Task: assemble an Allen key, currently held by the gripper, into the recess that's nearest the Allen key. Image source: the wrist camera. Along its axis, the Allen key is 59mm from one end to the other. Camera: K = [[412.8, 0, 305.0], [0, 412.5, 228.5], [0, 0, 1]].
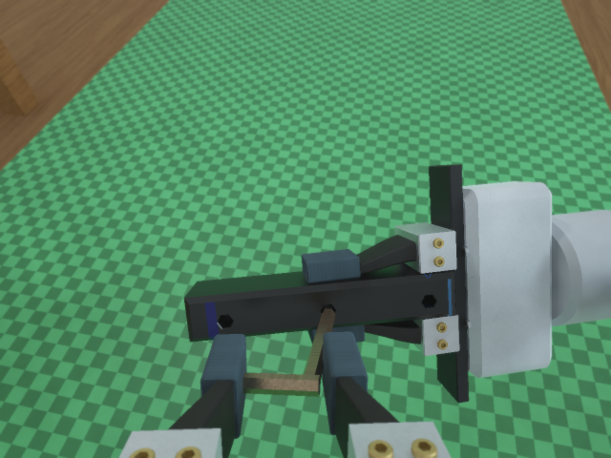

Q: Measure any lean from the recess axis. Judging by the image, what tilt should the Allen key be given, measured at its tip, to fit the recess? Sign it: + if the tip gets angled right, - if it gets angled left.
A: -11°
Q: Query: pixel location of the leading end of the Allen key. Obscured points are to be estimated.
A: (328, 314)
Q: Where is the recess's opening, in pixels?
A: (328, 311)
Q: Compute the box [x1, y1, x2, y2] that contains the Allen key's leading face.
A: [322, 308, 335, 319]
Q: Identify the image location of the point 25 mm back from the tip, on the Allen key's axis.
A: (321, 339)
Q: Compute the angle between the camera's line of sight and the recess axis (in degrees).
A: 20
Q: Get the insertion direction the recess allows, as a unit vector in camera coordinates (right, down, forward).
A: [-0.04, -0.14, 0.99]
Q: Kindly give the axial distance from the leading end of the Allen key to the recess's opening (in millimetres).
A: 3.0
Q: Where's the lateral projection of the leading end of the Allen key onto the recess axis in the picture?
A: (328, 314)
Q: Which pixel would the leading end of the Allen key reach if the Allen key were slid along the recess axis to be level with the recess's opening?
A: (328, 311)
